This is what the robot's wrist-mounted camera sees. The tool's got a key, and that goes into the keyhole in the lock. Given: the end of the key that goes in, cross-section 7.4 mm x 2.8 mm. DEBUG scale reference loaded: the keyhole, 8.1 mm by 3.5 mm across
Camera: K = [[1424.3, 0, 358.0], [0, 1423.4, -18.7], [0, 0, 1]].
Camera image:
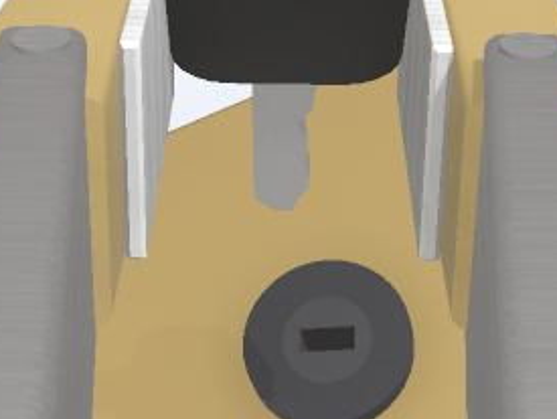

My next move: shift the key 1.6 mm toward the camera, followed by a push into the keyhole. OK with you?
No. Swing the key's back end 9° left, pivoting on its tip. Then make that move, and slide it straight in.
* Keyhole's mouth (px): (327,339)
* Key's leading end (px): (284,200)
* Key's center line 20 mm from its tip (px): (285,116)
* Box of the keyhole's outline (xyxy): [299, 326, 354, 352]
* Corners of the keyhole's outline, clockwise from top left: (300,329), (354,326), (354,349), (299,352)
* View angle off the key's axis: 28°
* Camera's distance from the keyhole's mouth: 21.8 cm
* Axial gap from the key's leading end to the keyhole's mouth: 42.3 mm
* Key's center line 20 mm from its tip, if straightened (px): (258,120)
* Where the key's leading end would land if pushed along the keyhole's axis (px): (326,328)
